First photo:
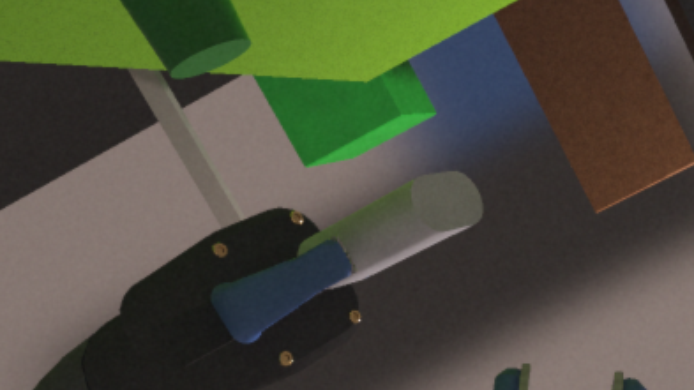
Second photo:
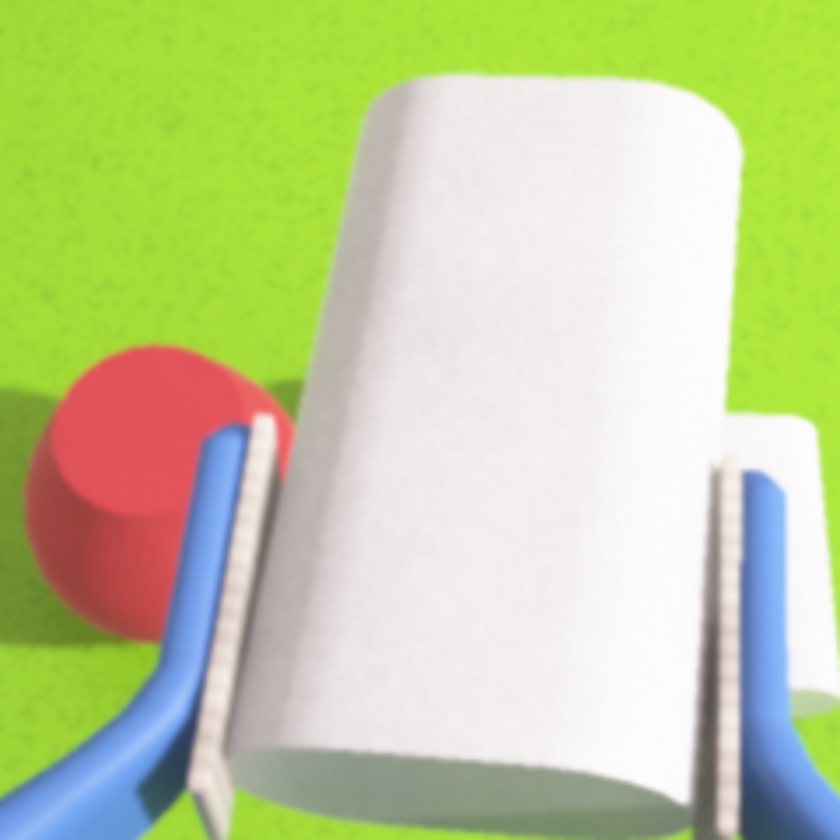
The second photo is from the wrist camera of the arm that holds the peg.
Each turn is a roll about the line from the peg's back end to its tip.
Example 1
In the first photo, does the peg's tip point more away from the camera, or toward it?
toward
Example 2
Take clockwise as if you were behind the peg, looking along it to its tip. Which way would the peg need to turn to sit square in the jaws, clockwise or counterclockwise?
clockwise
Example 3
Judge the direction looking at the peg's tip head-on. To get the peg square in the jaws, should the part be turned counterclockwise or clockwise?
counterclockwise
